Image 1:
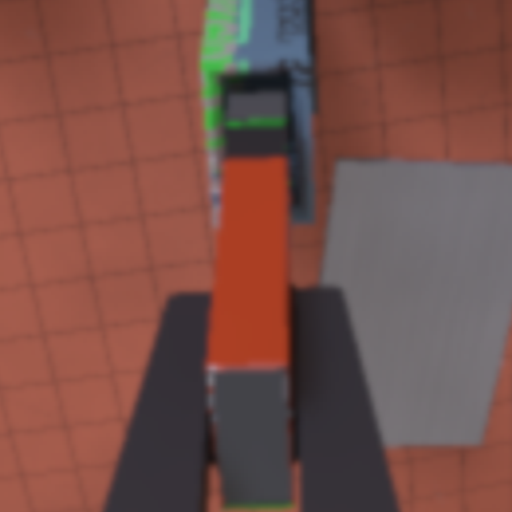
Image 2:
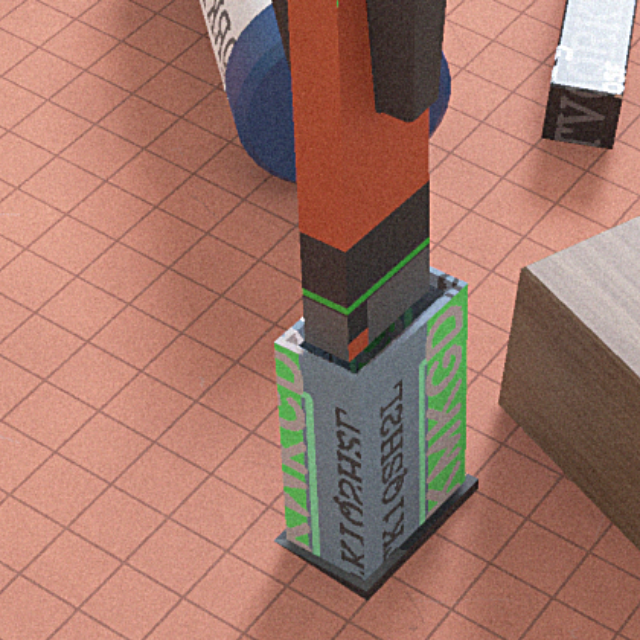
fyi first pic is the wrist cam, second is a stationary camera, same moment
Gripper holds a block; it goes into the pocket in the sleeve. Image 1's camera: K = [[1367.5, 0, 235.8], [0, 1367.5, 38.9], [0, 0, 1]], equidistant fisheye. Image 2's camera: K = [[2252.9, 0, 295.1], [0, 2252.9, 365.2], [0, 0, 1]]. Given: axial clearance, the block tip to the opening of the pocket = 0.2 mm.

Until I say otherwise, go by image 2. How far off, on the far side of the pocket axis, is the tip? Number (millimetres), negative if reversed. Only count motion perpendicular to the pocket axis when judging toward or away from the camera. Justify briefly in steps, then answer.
Image 2: tip at (367, 316), pocket at (372, 312)
Image 1: tip at (260, 154), pocket at (259, 146)
Let g be the gap along the axis, d the offset away from image 2's camera, and s the offset to the right in image 2
s ≈ -0.8 mm
In image 2 it looks -0.6 mm out along the axis: 0.76 g + 0.65 d = -0.6
In image 1 it looks 1.3 mm out along the axis: 0.45 g - 0.66 d - 0.6 s = 1.3
Solving: g = 0.2 mm, d = -1.1 mm
Answer: -1.1
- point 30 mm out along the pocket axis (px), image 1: (256, 242)
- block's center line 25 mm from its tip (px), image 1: (258, 233)
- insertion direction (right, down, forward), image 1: [0.03, -0.38, 0.92]
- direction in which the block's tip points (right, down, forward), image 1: [0.03, -0.38, 0.92]
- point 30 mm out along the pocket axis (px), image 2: (369, 163)
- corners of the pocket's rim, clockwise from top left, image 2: (297, 339), (388, 259), (445, 285), (355, 367)
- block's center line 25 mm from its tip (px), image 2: (364, 193)
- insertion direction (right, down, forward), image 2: [0.04, 0.74, 0.67]
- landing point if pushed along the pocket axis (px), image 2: (367, 316)
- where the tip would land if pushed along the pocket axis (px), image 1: (260, 154)

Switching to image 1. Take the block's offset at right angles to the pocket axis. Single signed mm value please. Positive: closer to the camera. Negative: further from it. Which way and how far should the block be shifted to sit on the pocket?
1.3

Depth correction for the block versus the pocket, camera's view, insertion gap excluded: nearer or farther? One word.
nearer
